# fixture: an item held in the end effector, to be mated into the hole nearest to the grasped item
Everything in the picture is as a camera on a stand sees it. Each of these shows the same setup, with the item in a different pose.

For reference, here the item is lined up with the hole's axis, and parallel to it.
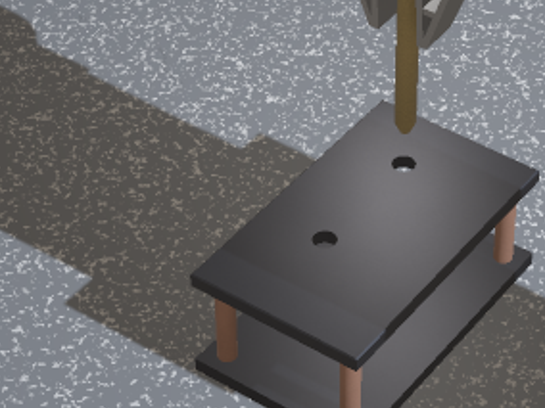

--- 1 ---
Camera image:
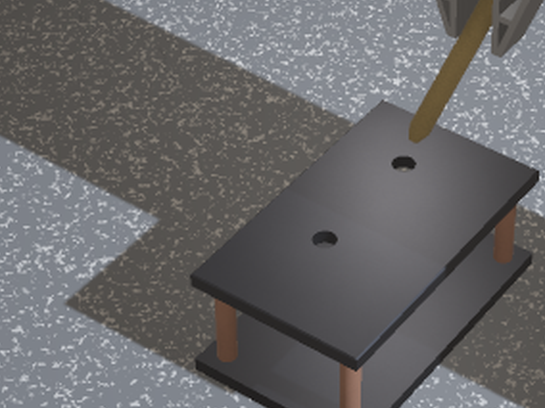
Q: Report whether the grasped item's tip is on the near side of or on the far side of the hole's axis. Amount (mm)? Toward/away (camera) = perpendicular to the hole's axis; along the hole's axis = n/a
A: 4.2 mm to the near side
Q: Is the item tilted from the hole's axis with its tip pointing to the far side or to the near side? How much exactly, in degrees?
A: 16° to the near side
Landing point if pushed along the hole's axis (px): [412, 175]
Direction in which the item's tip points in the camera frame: [-0.46, 0.82, 0.35]

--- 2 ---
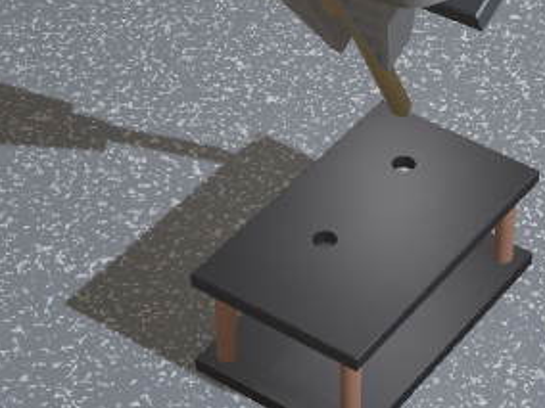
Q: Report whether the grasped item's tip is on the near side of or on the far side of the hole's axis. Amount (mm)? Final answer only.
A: 6.7 mm to the far side
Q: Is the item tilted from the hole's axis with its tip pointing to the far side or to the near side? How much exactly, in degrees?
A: 20° to the far side
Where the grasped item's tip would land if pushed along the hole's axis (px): [403, 145]
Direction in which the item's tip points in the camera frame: [0.23, 0.50, 0.84]

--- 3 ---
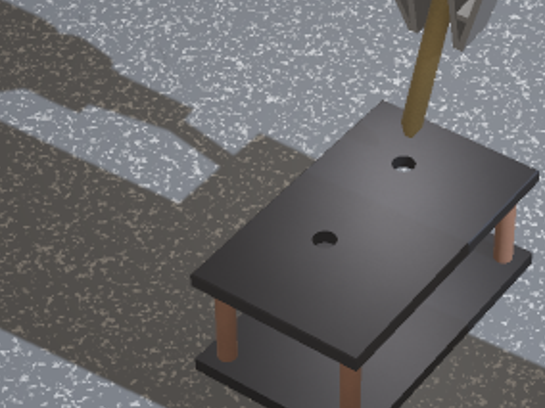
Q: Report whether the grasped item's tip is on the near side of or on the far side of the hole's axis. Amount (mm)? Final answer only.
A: 1.7 mm to the far side
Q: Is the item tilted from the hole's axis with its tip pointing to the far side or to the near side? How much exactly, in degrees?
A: 7° to the near side
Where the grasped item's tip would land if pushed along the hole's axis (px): [408, 159]
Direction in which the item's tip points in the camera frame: [-0.22, 0.83, 0.52]

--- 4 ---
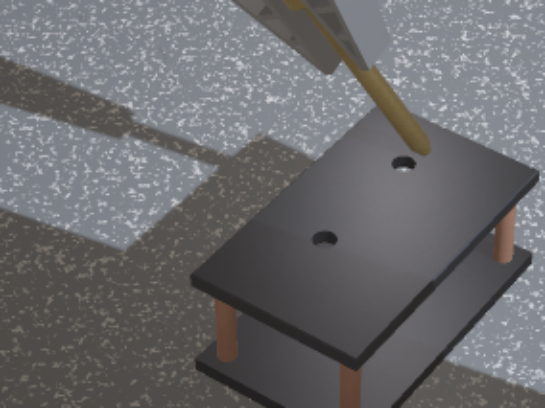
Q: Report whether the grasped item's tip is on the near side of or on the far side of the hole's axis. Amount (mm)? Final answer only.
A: 3.3 mm to the far side
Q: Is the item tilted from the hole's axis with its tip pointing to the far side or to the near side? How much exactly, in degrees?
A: 7° to the near side
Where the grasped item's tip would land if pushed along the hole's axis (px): [426, 155]
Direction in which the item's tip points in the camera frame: [0.52, 0.72, 0.46]

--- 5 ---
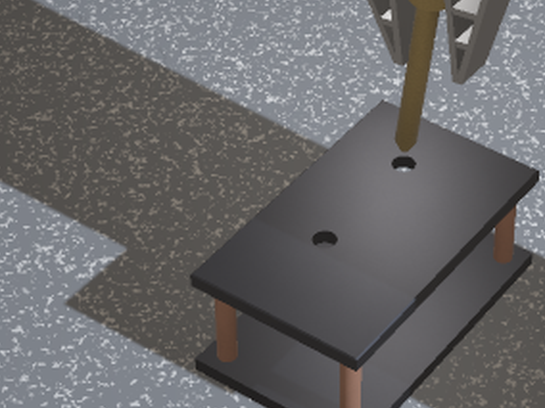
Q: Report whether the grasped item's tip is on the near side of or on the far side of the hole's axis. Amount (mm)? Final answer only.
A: 0.1 mm to the near side
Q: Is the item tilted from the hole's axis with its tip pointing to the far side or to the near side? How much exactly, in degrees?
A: 7° to the far side
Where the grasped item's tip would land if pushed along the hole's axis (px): [403, 164]
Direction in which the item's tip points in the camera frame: [-0.13, 0.68, 0.72]

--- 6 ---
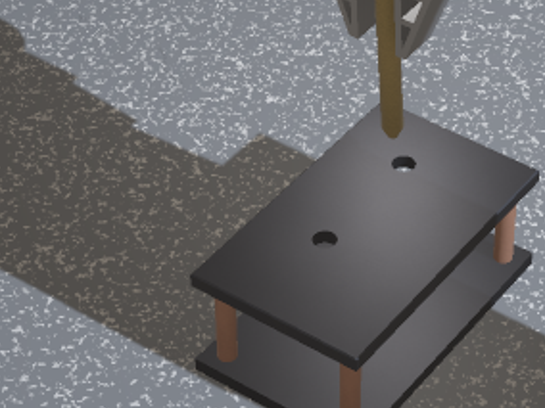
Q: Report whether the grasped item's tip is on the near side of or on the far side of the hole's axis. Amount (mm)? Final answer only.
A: 0.7 mm to the far side
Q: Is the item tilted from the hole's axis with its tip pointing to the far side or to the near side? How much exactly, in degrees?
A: 4° to the far side
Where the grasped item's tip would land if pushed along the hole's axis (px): [392, 161]
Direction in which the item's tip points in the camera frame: [0.01, 0.73, 0.68]

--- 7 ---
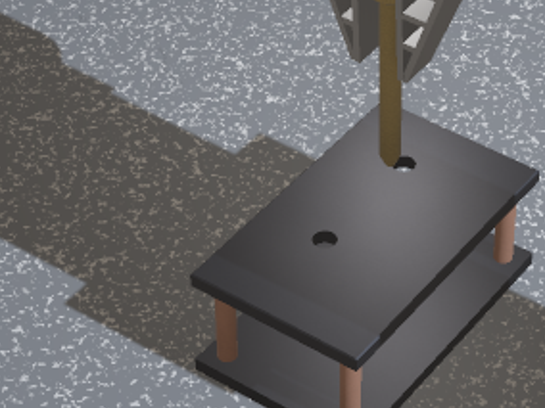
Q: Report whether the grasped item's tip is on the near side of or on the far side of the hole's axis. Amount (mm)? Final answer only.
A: 0.1 mm to the near side
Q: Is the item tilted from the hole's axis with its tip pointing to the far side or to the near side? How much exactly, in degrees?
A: 0°
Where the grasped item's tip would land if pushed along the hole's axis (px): [389, 163]
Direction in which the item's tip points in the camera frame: [-0.03, 0.78, 0.63]
